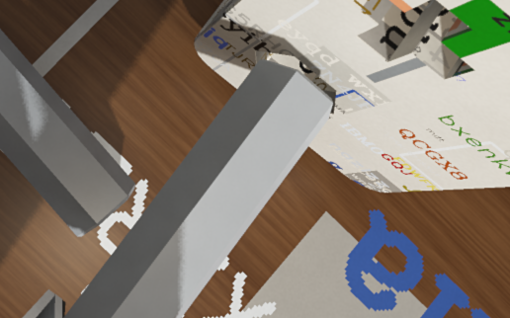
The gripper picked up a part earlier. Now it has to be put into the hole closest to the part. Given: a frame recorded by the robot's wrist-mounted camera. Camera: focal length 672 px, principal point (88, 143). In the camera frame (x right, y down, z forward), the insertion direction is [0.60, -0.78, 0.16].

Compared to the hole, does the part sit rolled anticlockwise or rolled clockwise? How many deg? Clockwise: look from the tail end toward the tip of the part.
Clockwise, 5.8 degrees

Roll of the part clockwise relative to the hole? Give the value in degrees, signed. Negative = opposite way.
5.8

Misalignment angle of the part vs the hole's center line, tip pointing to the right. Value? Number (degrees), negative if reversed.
1.0

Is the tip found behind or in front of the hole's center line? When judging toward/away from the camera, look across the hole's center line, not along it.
In front

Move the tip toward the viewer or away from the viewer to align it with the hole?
Away

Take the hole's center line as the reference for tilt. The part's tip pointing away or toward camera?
toward

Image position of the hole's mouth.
(294, 82)

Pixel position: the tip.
(296, 86)

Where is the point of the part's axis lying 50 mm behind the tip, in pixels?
(141, 293)

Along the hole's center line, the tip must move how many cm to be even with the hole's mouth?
0.42 cm

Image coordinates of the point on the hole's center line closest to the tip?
(283, 98)

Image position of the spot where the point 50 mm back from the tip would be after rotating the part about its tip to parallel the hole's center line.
(145, 296)
